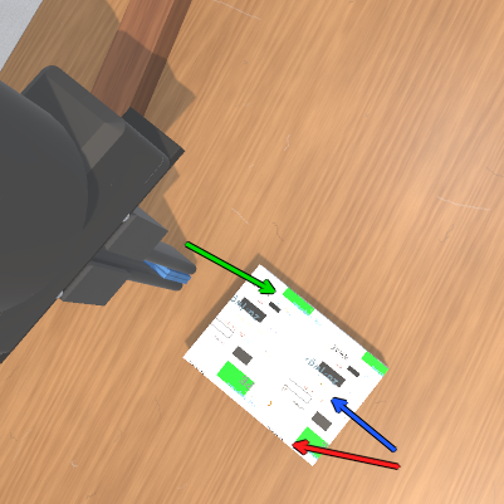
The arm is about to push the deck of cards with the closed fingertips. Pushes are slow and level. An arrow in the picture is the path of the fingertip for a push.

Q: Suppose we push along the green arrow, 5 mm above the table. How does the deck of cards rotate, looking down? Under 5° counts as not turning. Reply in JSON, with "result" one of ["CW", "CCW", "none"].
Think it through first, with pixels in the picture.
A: The push goes from (187, 244) to (272, 291).
In the picture, it goes mostly right.
The center of mass is at (288, 362).
The push's line passes above the center of mass.
Pushing right, above the center of mass, turns it clockwise.
Answer: {"result": "CW"}
